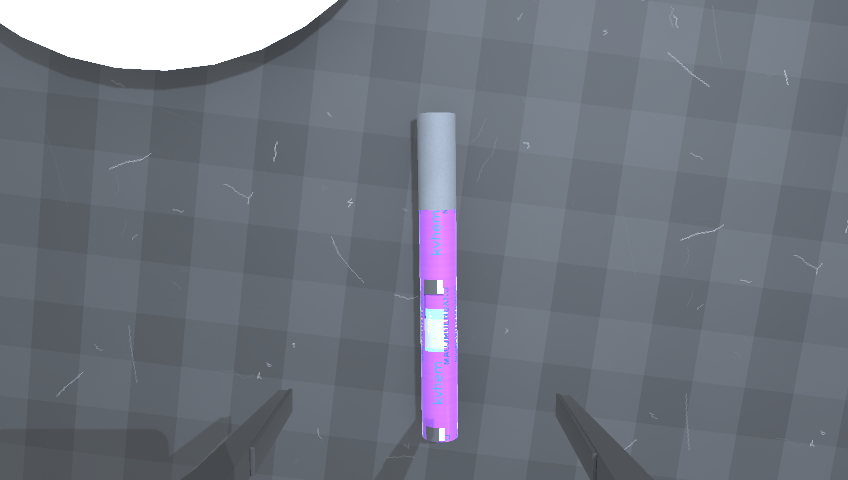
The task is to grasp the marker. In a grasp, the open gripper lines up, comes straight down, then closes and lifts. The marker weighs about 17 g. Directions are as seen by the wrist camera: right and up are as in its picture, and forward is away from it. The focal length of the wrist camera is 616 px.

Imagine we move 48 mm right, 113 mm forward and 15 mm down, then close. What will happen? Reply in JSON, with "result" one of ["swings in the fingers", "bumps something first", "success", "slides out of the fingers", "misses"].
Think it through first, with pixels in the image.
Open fingertips: (457, 366) and (610, 368)
Their height above the table: 8 mm
Way in: a finger hits the marker at (451, 375).
Answer: {"result": "bumps something first"}

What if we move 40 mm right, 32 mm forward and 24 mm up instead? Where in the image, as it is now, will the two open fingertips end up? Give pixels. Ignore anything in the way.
(446, 296) and (665, 299)

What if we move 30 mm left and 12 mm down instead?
(176, 447) and (438, 452)

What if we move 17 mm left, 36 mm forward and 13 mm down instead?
(263, 411) and (477, 414)

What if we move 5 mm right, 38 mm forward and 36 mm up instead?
(333, 255) and (544, 258)
